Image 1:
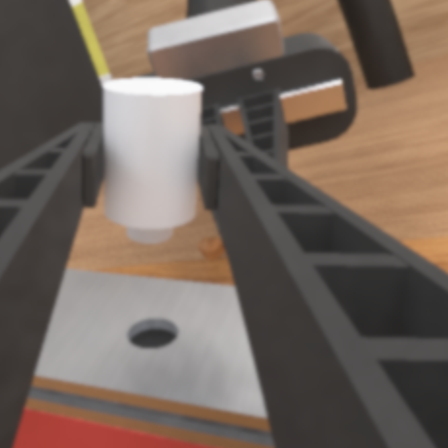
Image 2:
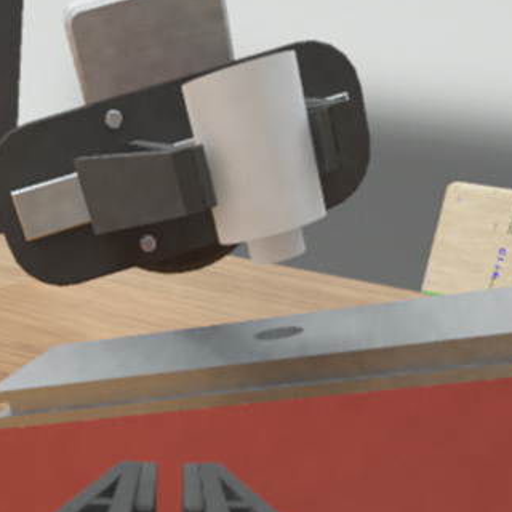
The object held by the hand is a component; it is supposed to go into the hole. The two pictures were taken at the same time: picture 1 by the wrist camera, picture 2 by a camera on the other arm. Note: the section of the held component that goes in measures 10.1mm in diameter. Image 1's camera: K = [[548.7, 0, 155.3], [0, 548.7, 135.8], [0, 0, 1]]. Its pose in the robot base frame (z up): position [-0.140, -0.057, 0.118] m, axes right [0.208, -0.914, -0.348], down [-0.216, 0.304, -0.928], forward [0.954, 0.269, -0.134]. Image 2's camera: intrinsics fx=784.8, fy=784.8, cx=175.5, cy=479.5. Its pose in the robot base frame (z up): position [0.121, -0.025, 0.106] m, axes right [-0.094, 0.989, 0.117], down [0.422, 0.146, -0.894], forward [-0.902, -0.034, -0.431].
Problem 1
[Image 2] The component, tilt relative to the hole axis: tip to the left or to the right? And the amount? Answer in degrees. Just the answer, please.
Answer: right, 5 degrees
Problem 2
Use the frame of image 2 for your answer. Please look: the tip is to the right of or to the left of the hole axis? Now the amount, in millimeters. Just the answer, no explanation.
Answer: right, 1.9 mm
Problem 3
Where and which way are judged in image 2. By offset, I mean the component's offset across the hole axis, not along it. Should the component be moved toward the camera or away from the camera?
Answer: away from the camera
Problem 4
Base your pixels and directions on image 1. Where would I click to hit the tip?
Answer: [149, 233]
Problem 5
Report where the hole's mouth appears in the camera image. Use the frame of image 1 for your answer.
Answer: [152, 332]
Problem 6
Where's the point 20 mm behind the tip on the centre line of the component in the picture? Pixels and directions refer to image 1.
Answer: [151, 145]
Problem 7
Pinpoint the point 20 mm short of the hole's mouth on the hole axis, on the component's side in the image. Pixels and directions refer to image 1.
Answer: [145, 243]
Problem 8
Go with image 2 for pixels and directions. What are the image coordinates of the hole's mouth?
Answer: [278, 333]
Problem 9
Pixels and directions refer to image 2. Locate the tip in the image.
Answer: [278, 257]
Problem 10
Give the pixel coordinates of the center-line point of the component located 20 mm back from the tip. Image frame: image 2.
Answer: [254, 145]
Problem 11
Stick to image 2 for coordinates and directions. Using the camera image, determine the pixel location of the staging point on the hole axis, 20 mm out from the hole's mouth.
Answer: [265, 234]
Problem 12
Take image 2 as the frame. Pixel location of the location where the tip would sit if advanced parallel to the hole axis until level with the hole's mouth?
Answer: [289, 344]
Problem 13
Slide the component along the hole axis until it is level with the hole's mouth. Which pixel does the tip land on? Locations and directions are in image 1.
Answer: [155, 302]
